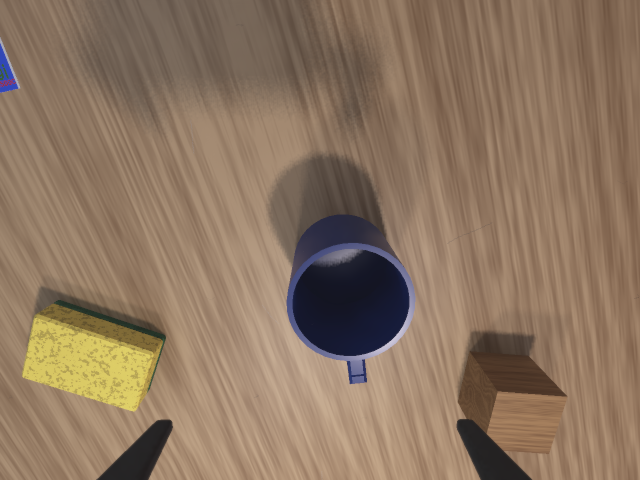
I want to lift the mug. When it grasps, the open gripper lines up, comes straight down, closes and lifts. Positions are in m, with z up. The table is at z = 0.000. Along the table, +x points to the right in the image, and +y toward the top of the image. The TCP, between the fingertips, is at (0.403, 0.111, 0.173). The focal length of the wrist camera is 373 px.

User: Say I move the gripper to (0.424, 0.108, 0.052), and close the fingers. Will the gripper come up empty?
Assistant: No

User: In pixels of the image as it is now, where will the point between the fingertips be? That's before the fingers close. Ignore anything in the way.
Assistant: (346, 292)

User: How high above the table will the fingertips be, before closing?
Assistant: 0.052 m

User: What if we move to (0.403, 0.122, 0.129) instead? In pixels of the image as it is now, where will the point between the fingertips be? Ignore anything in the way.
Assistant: (315, 333)

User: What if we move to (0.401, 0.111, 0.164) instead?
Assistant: (309, 406)

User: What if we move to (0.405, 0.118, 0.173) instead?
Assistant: (322, 407)

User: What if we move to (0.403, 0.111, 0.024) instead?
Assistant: (315, 273)
